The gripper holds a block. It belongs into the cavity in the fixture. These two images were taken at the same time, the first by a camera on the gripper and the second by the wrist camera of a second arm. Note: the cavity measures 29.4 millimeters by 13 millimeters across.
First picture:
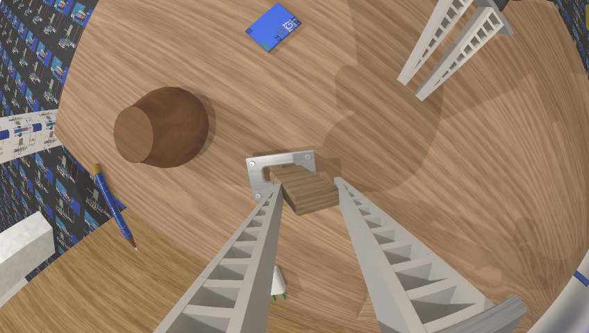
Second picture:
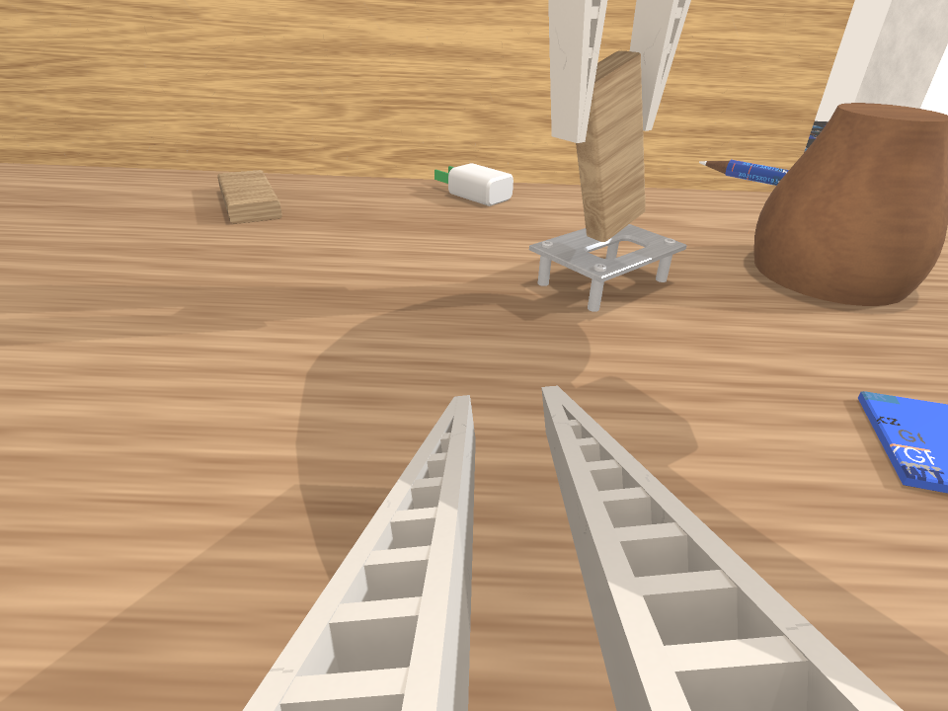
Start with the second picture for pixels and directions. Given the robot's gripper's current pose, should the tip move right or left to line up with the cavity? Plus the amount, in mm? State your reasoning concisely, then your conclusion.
Tip at (616, 222), cavity at (617, 246)
Gap along the axis ≈ 12.7 mm
Pushed straight in, it lands at (611, 251)
Its miss has a component of 5.3 px left
Scale that way ≈ 2.35 px/mm
Offset = 5.3 / 2.35 = 2.3 mm
Answer: Right, 2.3 mm
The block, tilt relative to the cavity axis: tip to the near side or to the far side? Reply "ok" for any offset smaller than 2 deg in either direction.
Far side
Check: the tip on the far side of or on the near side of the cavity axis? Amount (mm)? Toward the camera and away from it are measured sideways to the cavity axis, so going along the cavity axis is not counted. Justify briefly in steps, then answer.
The second picture: tip at (616, 222), cavity at (617, 246)
The first picture: tip at (286, 174), cavity at (280, 173)
Let g be the gap along the axis, d the offset away from the second picture's camera, and s the offset to the right in the second picture
s ≈ -2.2 mm
In the second picture it looks 9.5 mm out along the axis: 0.93 g + 0.36 d = 9.5
In the first picture it looks -0.6 mm out along the axis: 0.29 g + 0.82 d - 0.49 s = -0.6
Solving: g = 12.8 mm, d = -6.6 mm
Answer: Near side, 6.6 mm
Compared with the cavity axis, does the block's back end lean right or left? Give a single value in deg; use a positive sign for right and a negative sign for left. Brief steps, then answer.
Tip at (616, 222)
50 mm back along its center line: (607, 104)
If it were straight, that would be at (638, 92)
The difference has a component of 28.2 px left
At about 2.8 px/mm, that's 28.2 / 2.8 = 10.1 mm
Its back end leans asin(10.1 / 50) = 12° that way, so its tip points right
Answer: -12
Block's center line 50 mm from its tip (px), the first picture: (309, 194)
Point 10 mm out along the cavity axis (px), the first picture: (279, 176)
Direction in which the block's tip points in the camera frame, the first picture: [-0.31, -0.21, 0.93]
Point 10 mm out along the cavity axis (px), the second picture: (621, 224)
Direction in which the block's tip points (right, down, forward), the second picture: [0.23, 0.69, 0.69]
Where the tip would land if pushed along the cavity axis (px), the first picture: (287, 169)
